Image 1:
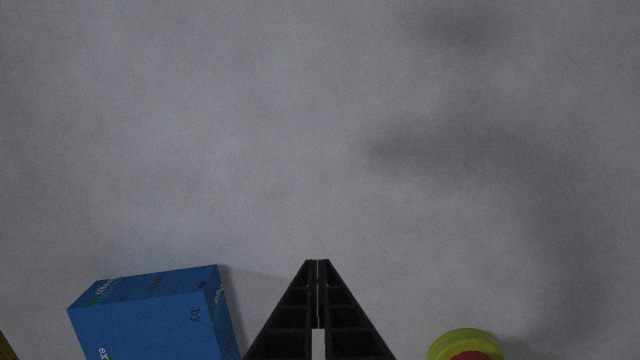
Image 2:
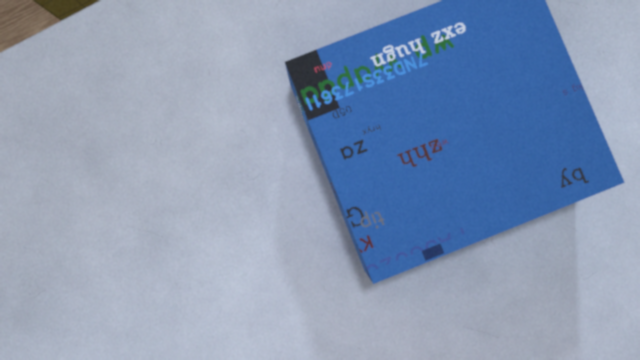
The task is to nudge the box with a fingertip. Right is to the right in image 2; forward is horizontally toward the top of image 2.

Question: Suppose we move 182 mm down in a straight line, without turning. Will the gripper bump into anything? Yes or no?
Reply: No
